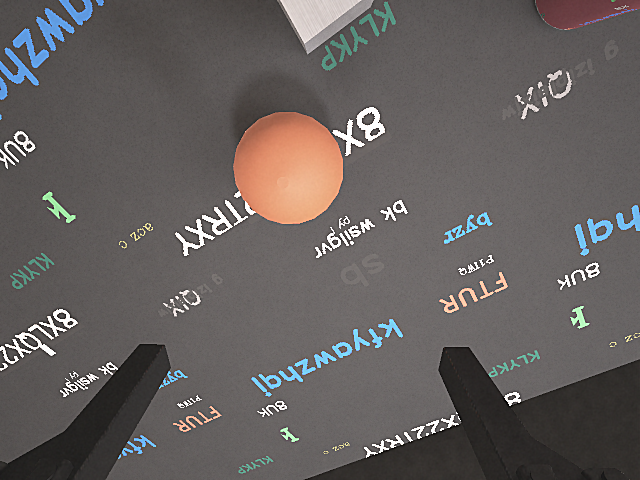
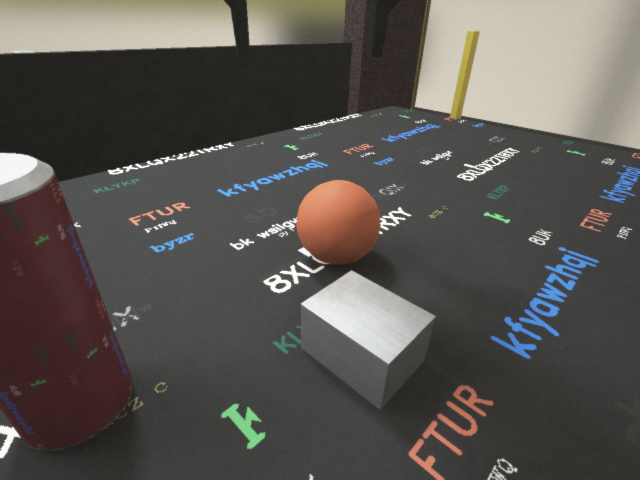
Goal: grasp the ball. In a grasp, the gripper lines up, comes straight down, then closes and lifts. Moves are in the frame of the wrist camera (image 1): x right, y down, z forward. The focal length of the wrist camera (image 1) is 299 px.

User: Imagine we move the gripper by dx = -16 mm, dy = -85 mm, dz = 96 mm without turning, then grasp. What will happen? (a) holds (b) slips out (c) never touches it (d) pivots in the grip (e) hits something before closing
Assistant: a

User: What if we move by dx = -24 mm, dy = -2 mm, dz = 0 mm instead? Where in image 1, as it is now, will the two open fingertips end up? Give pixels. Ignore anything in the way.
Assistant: (97, 351) and (369, 354)

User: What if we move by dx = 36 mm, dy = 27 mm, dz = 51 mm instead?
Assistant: (290, 370) and (471, 371)

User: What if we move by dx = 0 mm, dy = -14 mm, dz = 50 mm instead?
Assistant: (218, 291) and (400, 292)

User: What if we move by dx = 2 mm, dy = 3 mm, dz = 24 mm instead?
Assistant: (201, 340) and (421, 342)

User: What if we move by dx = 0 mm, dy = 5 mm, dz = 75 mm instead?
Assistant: (232, 315) and (388, 316)

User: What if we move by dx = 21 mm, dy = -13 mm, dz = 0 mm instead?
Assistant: (229, 317) and (502, 319)

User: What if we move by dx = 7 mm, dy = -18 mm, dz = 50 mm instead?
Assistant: (232, 282) and (415, 284)
